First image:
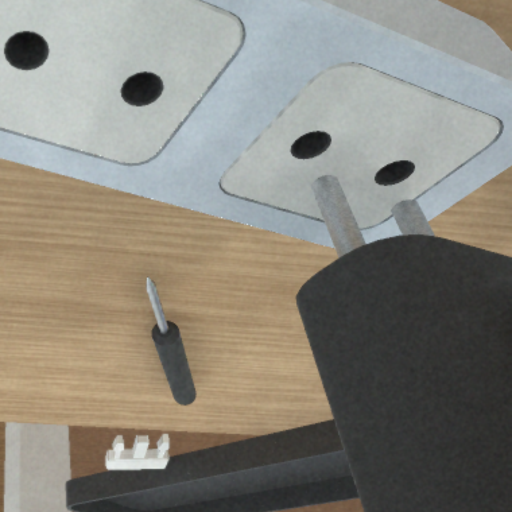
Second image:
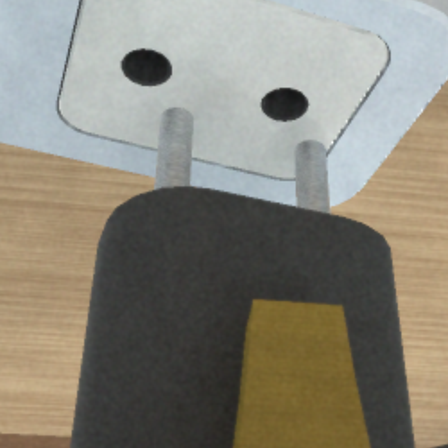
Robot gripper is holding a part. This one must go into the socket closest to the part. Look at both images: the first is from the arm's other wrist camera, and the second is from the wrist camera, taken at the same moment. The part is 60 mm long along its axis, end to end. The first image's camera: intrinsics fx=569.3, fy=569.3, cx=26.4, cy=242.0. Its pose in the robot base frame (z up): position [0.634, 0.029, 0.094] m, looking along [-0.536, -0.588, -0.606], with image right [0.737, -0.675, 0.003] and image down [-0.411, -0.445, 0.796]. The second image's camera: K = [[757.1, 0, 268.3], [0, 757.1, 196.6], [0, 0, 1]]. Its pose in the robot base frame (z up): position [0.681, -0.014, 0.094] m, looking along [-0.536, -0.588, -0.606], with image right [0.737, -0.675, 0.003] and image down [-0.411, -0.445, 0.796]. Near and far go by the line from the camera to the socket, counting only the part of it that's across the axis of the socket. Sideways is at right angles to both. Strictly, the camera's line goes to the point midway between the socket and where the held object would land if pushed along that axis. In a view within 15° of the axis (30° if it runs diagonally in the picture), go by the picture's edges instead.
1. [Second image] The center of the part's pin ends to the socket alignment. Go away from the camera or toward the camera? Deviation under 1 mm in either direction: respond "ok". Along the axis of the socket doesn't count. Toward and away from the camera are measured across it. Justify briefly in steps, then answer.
The second image: tip at (245, 132), socket at (217, 87)
The first image: tip at (364, 193), socket at (353, 159)
Let g be the gap along the axis, d the offset away from the second image's camera, and s the offset to the right in the second image
s ≈ 3.9 mm
In the second image it looks 5.8 mm out along the axis: 0.7 g + 0.71 d - 0.02 s = 5.8
In the first image it looks -0.8 mm across the axis (right is positive): -0.68 d + 0.73 s = -0.8
Solving: g = 3.0 mm, d = 5.4 mm
So: toward

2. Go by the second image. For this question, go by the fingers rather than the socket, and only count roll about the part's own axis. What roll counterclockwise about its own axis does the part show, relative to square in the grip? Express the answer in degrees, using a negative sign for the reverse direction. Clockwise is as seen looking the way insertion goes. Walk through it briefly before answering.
Across its tip, its midline runs from (161, 112) to (323, 150)
Square in the fingers, that would run from (159, 125) to (329, 138)
So it's rolled about 13° clockwise
So: -13

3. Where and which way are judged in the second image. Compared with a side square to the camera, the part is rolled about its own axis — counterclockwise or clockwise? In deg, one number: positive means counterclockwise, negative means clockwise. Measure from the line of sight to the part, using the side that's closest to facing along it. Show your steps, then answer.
Across its tip, its midline runs from (161, 112) to (323, 150)
Square to the camera, that would run from (159, 131) to (330, 133)
So it's rolled about 19° clockwise
So: -19

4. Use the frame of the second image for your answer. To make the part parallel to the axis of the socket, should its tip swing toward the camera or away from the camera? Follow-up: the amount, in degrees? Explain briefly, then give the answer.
If it were straight, the part would be seen about 48° from end-on
It's seen about 50° from end-on
Its rear end leans 50 - 48 = 2° away from the camera, so its tip points toward the camera
So: 2 degrees away

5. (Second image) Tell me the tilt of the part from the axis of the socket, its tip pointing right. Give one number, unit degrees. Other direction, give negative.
-1

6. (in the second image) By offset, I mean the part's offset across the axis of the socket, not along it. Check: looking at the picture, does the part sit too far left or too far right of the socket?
Too far right
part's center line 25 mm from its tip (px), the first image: (421, 317)
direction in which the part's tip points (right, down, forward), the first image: [-0.01, -0.82, 0.58]
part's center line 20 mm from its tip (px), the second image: (244, 260)
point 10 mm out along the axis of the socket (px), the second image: (214, 144)
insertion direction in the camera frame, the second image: [0.00, -0.80, 0.61]
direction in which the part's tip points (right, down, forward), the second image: [-0.01, -0.82, 0.58]
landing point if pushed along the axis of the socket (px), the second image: (245, 117)
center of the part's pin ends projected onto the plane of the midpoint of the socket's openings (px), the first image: (359, 182)

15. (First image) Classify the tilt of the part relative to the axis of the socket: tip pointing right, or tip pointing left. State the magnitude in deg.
1 degree right
